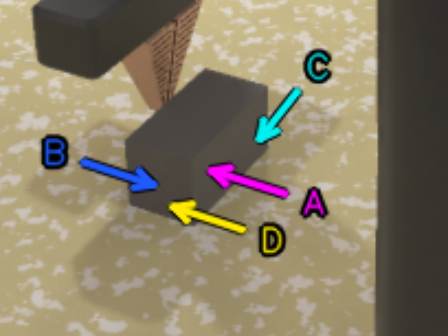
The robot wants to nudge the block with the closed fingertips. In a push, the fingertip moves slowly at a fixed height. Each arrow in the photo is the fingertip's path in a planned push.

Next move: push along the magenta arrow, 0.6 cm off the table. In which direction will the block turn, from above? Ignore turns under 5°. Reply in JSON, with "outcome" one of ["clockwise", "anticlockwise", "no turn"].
{"outcome": "no turn"}
